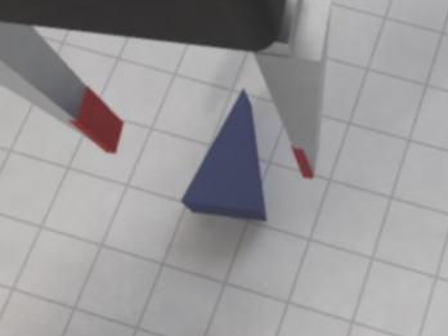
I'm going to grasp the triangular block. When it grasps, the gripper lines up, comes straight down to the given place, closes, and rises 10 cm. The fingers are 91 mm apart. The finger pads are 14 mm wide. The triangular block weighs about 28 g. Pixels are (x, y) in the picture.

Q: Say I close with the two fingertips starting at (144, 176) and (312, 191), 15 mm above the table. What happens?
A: It's held firmly, and lifts cleanly.
